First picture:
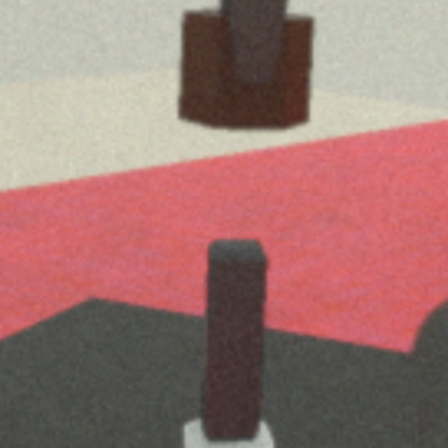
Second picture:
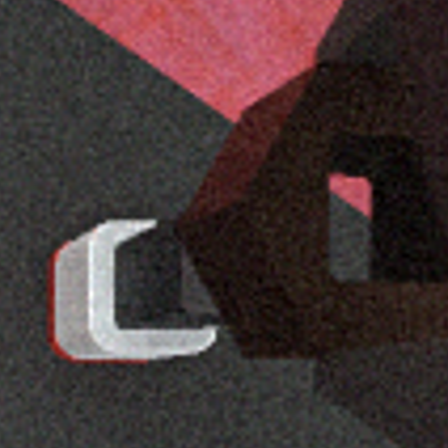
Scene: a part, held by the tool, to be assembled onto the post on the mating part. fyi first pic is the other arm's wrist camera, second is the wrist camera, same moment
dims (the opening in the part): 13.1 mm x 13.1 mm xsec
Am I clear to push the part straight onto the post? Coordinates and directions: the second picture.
Yes. It's lined up and straight, so push it straight on.
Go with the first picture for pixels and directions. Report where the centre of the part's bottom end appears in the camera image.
(244, 121)
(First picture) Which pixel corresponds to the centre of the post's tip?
(238, 243)
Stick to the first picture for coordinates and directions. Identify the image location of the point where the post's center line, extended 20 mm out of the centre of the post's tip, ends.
(242, 156)
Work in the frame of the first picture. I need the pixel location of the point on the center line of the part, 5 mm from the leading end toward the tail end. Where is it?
(245, 99)
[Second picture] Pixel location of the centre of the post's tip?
(237, 261)
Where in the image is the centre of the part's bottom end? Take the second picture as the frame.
(311, 237)
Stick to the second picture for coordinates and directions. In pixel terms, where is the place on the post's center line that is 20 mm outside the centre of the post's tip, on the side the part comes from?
(288, 244)
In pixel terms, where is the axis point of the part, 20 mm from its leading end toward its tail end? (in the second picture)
(382, 214)
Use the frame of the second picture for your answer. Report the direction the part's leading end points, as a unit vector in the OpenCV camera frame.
[-0.37, 0.00, 0.93]
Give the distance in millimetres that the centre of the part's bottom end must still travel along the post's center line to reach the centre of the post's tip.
27.9 mm
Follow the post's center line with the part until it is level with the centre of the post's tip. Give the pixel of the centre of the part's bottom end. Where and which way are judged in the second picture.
(237, 261)
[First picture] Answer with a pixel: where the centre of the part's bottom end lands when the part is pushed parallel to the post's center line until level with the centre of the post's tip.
(238, 243)
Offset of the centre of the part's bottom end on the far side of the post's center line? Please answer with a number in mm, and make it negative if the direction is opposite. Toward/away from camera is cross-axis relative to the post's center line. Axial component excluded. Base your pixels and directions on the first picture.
0.0
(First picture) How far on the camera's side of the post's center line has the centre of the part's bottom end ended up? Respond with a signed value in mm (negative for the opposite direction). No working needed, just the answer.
0.0
